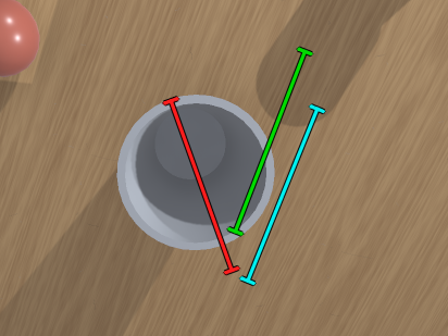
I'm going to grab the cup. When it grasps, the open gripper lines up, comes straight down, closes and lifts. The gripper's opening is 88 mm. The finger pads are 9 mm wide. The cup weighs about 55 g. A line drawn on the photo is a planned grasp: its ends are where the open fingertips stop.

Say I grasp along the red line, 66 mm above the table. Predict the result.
A finger hits the cup on the way in.
